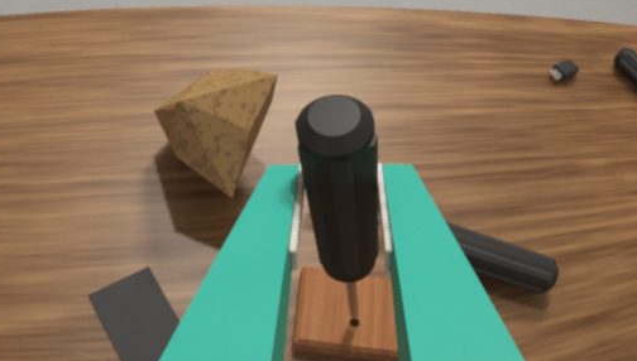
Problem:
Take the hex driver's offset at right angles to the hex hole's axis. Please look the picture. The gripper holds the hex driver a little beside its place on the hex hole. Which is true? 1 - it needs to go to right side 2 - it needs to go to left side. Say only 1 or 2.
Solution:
1
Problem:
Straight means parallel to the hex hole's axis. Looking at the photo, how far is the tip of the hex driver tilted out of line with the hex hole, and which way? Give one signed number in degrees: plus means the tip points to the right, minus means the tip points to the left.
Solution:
15°
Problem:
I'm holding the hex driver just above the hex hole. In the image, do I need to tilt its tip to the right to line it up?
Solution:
No
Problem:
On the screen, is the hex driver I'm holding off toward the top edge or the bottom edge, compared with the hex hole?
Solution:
top
